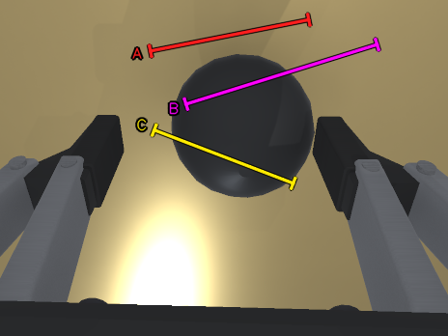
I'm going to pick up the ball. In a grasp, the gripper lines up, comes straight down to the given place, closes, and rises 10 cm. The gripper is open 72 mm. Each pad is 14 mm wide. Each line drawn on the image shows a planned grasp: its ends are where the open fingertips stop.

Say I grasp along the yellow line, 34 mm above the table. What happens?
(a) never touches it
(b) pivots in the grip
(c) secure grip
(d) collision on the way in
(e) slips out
c
